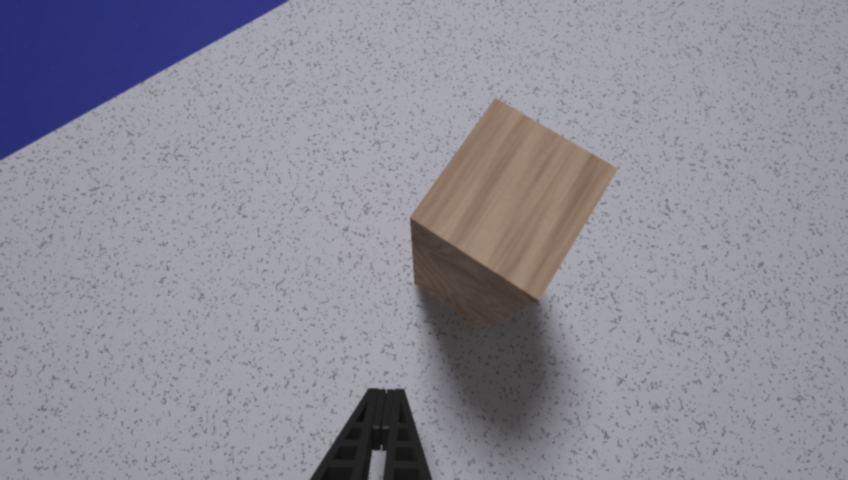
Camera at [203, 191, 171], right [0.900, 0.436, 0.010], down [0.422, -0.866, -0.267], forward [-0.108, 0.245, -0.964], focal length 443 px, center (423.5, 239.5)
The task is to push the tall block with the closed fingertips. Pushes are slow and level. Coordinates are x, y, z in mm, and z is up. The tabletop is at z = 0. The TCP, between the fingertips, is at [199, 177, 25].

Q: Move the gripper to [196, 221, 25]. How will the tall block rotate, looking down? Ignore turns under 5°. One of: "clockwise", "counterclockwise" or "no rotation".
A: clockwise

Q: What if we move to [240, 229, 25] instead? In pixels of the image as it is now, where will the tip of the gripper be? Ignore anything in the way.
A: [570, 305]

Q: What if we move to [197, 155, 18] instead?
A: [350, 461]

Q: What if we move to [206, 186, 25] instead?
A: [421, 382]
